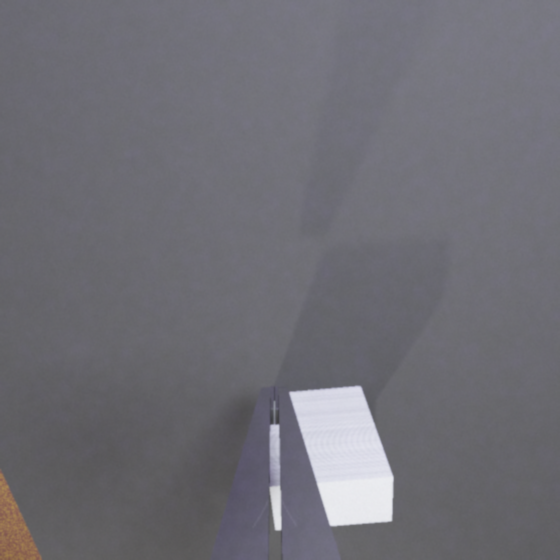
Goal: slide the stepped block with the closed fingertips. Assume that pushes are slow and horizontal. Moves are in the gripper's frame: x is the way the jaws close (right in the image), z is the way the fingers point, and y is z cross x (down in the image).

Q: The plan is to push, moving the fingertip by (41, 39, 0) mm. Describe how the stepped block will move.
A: It slides, and turns clockwise by about 15° (seen from above).

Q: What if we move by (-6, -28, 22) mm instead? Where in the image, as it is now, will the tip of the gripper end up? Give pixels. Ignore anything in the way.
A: (262, 318)

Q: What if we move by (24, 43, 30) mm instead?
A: (314, 419)

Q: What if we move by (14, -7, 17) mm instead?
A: (301, 359)
